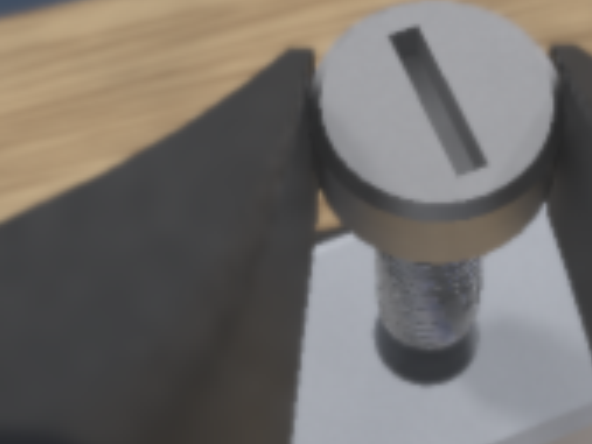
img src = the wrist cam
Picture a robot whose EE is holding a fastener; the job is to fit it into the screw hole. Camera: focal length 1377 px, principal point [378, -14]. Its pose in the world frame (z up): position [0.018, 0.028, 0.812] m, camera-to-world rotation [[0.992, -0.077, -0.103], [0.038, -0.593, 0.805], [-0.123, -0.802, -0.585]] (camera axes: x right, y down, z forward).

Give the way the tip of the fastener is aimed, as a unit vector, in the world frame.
[-0.12, 0.31, -0.94]
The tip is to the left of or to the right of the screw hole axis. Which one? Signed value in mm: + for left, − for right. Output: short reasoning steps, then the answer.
Tip at [427, 301], screw hole at [426, 333]
Gap along the axis ≈ 10.0 mm
Pushed straight in, it lands at [426, 333]
Its miss has a component of 0.0 px left
Scale that way ≈ 8.3 px/mm
Offset = 0.0 / 8.3 = 0.0 mm
=> 0.0
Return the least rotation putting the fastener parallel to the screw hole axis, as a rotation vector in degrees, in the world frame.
[0, 0, 0]
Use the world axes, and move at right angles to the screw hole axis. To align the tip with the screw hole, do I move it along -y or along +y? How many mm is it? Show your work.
Move right ≈ 0.0 mm, along [0.99, -0.02, -0.13]
Move to the far side ≈ 0.0 mm, along [0.06, 0.95, 0.31]
y: 0.0 × -0.02 + 0.0 × 0.95 = 0.0 mm
=> 0.0 mm
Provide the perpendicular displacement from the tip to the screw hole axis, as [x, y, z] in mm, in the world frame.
[0.0, 0.0, 0.0]
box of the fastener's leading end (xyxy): [377, 255, 478, 349]
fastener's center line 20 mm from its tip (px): [431, 225]
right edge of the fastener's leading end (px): [478, 304]
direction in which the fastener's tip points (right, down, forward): [0.01, 0.58, 0.81]
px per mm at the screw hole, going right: 8.3
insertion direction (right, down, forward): [0.01, 0.58, 0.81]
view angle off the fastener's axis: 23 degrees
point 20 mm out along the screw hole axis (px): [429, 265]
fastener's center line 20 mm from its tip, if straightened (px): [431, 225]
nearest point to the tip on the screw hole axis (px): [427, 301]
